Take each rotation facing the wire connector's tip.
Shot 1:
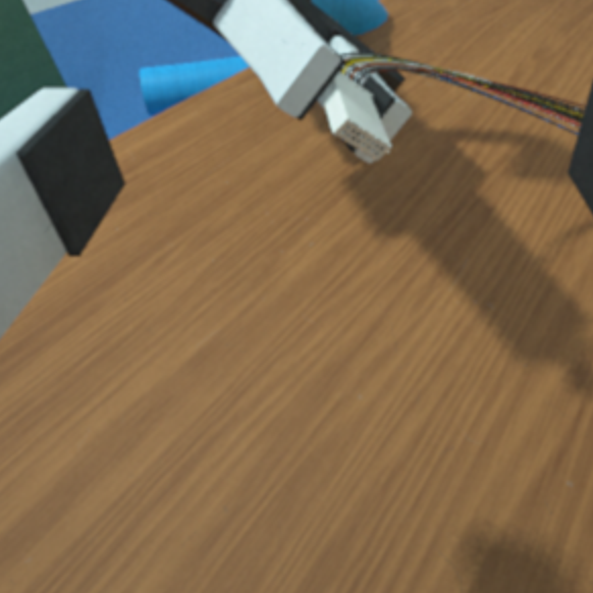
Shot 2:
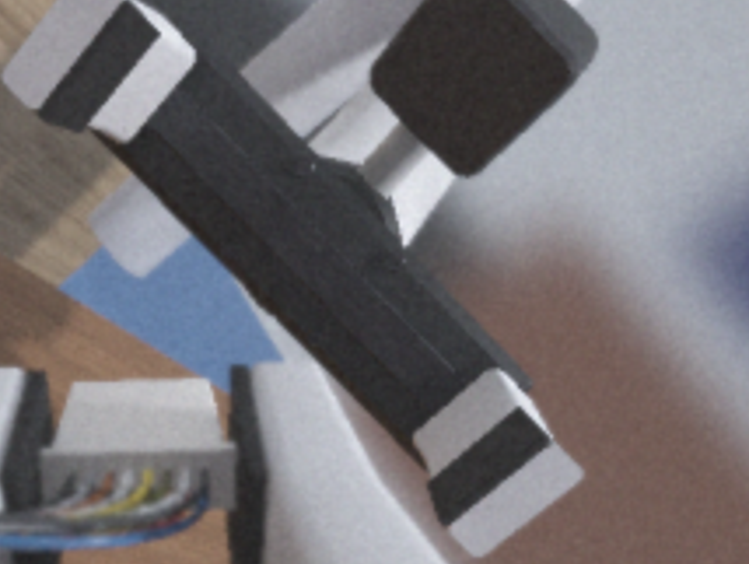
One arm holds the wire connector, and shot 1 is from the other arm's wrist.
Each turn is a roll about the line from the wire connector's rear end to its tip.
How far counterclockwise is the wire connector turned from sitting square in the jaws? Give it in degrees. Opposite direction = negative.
0
